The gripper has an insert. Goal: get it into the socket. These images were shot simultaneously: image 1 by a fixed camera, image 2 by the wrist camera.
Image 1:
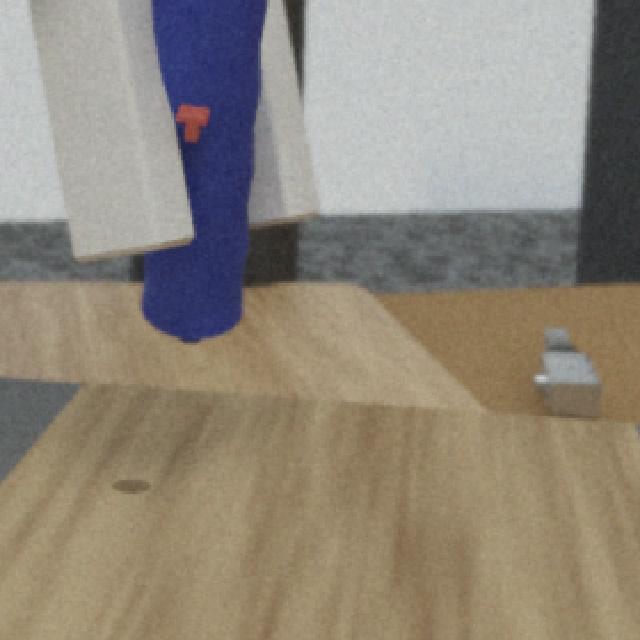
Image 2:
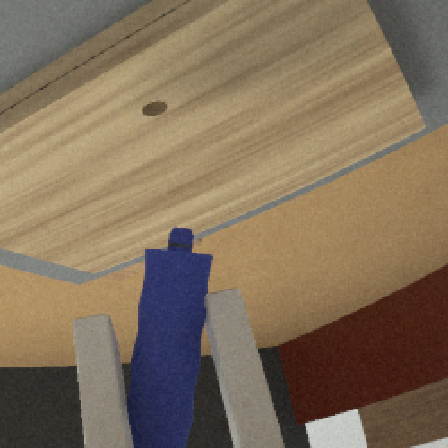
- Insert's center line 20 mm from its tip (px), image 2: [169, 330]
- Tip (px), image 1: [190, 336]
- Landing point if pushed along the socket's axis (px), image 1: [185, 501]
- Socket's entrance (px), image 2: [154, 109]
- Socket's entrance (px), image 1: [131, 486]

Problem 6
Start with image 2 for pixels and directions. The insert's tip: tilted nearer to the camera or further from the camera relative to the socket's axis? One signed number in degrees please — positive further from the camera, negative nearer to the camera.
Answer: -16

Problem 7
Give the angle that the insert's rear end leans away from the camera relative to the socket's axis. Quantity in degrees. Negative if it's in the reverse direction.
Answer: 16

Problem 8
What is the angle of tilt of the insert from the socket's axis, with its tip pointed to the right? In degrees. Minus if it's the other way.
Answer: 19

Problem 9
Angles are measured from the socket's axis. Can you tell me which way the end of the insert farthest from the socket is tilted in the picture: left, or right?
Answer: Left
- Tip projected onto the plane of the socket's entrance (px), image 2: [159, 131]
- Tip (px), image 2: [182, 228]
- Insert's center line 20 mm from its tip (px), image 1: [197, 208]

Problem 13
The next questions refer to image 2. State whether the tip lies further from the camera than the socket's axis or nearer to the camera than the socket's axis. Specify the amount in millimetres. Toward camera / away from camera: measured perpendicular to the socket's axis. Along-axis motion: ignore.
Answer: 9.0 mm further
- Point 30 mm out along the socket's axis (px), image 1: [136, 268]
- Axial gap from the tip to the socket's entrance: 22.4 mm

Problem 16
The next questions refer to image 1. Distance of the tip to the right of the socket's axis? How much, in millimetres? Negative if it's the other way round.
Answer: 7.2

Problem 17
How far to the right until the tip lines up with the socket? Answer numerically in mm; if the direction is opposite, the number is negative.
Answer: -7.2

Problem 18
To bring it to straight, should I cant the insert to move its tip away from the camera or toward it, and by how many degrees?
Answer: Tip toward the camera, 24°

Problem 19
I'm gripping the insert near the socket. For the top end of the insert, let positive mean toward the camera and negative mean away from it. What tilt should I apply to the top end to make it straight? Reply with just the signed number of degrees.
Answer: -24
